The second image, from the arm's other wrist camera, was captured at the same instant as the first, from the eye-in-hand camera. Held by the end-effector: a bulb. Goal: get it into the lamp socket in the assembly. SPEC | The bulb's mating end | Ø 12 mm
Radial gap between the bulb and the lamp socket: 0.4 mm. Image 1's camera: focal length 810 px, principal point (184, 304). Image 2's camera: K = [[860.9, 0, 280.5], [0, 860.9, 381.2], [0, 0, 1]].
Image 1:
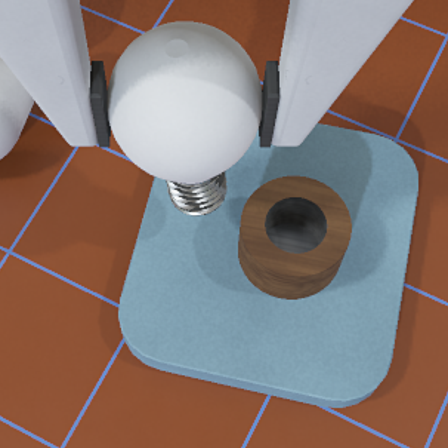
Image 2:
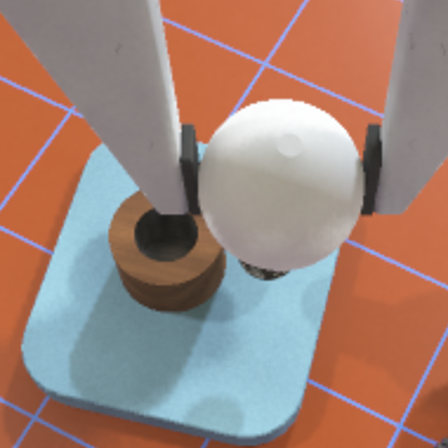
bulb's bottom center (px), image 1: (198, 192)
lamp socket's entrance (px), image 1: (296, 224)
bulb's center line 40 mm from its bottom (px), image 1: (177, 52)
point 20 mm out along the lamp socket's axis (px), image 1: (308, 176)
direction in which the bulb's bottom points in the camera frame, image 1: [0.10, 0.43, 0.90]
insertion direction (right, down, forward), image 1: [0.02, 0.35, 0.94]
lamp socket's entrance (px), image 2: (166, 233)
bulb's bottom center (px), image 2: (266, 253)
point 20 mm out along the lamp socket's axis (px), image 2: (154, 176)
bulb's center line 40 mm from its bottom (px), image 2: (289, 148)
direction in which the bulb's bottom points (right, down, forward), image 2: [-0.10, 0.24, 0.96]
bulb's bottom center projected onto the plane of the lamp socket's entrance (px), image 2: (266, 261)
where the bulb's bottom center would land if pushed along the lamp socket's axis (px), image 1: (198, 199)

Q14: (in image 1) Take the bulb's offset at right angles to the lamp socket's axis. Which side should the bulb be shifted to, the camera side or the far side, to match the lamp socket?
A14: The camera side, 3.3 mm.

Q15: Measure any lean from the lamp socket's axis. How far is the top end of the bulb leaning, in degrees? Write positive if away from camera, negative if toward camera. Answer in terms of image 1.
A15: +4.7°

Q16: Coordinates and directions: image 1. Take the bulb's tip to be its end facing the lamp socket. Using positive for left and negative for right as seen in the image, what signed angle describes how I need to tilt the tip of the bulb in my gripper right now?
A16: 5.2°

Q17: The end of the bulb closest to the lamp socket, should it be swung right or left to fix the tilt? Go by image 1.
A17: It should be swung left.

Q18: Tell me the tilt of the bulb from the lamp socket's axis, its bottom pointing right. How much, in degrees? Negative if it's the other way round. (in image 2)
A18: -3.9

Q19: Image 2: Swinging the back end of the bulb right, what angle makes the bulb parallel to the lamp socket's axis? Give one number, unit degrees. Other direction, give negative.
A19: -3.9

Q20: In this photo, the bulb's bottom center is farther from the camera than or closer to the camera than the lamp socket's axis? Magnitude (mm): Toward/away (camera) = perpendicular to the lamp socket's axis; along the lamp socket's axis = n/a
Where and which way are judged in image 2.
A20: closer, 8.2 mm

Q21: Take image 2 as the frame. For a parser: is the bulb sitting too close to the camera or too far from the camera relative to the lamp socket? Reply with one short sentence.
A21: It is too close to the camera.
